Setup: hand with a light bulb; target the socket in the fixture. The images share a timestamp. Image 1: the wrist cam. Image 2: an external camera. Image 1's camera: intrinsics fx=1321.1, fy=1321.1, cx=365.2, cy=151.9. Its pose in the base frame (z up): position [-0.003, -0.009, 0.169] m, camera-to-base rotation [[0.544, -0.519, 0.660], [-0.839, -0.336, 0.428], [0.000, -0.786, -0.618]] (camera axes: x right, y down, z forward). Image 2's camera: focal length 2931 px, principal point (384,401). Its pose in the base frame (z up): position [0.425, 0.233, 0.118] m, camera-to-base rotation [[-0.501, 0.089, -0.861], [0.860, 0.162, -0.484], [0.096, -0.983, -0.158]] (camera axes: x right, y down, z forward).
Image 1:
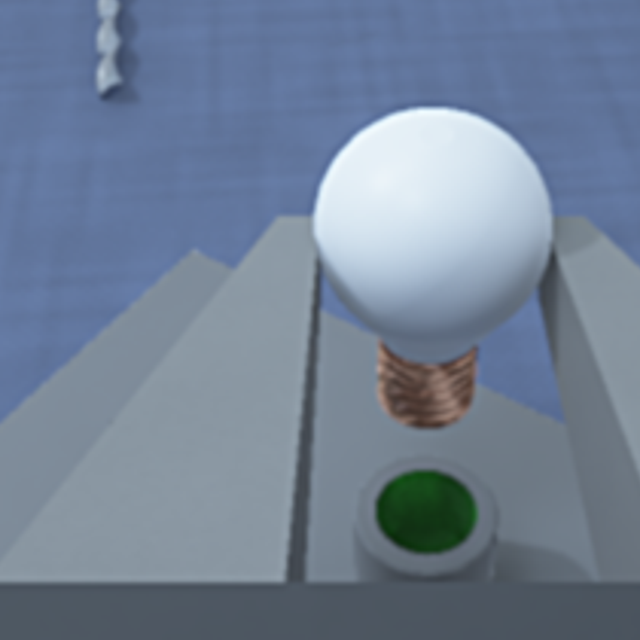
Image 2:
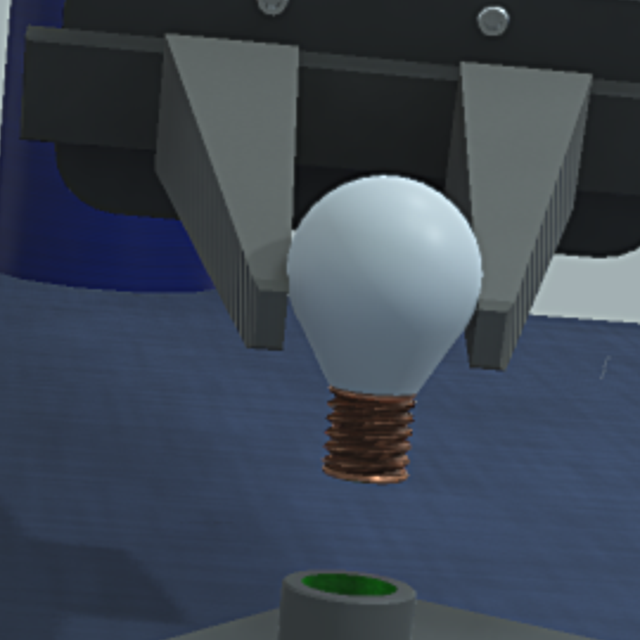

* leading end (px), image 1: (425,394)
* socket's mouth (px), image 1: (426,510)
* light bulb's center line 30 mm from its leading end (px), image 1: (433,207)
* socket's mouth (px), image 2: (349,584)
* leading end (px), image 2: (364,475)
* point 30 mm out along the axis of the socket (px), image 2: (370,367)
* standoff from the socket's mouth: 16.1 mm
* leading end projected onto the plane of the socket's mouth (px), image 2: (353,593)
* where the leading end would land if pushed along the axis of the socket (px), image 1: (422,478)
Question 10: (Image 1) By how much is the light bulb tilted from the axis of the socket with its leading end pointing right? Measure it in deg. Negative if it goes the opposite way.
0
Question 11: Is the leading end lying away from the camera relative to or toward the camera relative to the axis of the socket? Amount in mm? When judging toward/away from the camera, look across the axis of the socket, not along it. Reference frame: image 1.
away, 5.0 mm
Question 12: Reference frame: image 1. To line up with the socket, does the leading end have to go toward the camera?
yes
